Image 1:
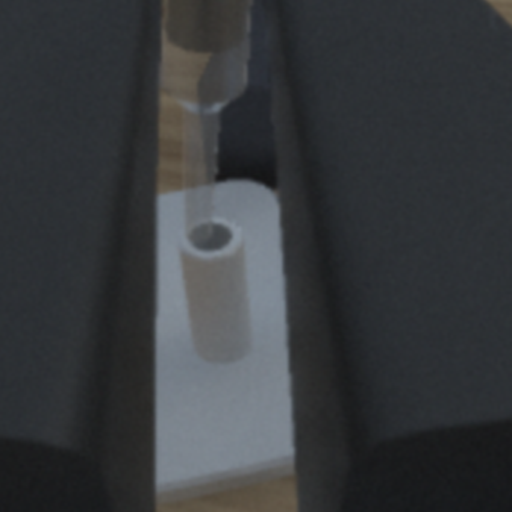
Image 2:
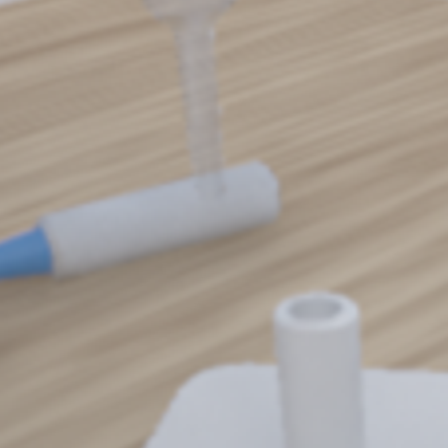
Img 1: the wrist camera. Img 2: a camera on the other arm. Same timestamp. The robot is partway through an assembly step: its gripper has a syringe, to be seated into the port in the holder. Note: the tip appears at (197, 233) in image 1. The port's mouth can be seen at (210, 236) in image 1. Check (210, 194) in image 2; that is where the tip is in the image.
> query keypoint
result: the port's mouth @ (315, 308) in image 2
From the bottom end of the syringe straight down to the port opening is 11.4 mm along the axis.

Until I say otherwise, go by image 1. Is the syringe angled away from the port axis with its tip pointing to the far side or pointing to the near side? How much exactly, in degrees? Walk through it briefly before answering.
Tip at (197, 233)
20 mm back along its center line: (202, 96)
If it were straight, that would be at (181, 101)
The difference has a component of 4.6 px to the far side
At about 5.26 px/mm, that's 4.6 / 5.26 = 0.9 mm
Its back end leans asin(0.9 / 20) = 3° that way, so its tip points to the near side
=> Near side, 3°

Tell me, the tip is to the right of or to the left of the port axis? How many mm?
Left, 1.5 mm

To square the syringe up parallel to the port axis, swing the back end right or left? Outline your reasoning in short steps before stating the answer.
Tip at (197, 233)
20 mm back along its center line: (202, 96)
If it were straight, that would be at (181, 101)
The difference has a component of 22.1 px right
At about 9.26 px/mm, that's 22.1 / 9.26 = 2.4 mm
Its back end leans asin(2.4 / 20) = 7° that way, so its tip points left
=> Left

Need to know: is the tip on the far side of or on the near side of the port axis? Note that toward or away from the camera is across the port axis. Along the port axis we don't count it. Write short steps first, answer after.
Image 1: tip at (197, 233), port at (210, 236)
Image 2: tip at (210, 194), port at (315, 308)
Let g be the gap along the axis, d the offset away from image 1's camera, and s the offset to the right in image 1
s ≈ -1.5 mm
In image 1 it looks 0.5 mm out along the axis: 0.73 g + 0.68 d = 0.5
In image 2 it looks 12.7 mm out along the axis: 0.91 g - 0.15 d - 0.39 s = 12.7
Solving: g = 11.4 mm, d = -11.5 mm
=> Near side
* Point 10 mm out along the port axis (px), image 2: (308, 219)
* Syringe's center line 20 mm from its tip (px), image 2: (192, 17)
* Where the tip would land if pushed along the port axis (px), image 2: (219, 293)
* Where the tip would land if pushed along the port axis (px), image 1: (206, 297)

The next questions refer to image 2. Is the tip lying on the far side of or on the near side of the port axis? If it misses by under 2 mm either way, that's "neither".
Far side
